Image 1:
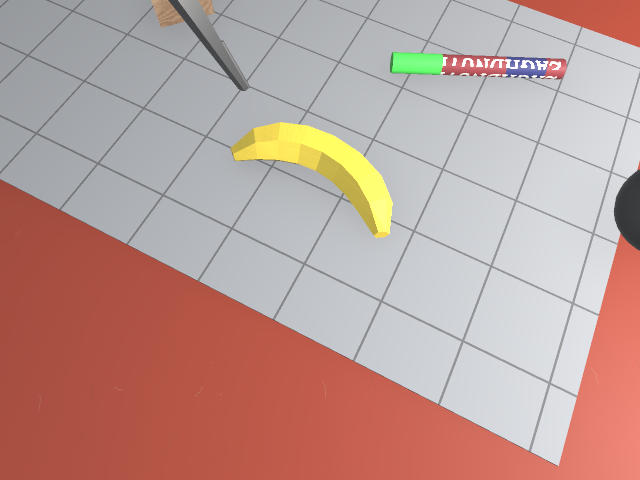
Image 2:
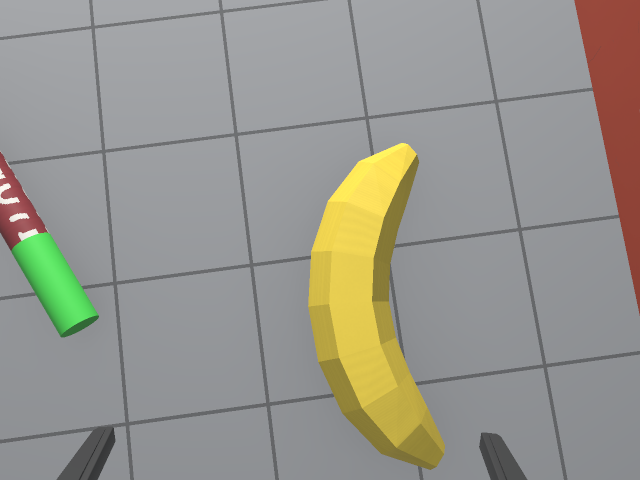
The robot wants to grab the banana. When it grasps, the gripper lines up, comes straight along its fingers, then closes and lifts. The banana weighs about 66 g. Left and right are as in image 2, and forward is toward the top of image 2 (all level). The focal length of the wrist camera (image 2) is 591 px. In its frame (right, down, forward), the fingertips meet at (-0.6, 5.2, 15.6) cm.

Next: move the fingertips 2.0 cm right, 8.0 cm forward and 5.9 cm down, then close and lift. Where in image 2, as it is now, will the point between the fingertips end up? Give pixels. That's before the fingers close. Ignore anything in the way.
(355, 189)

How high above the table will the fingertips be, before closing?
2.8 cm

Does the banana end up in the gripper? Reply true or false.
false

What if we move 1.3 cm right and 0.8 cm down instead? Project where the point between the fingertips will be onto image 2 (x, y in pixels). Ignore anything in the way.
(347, 430)
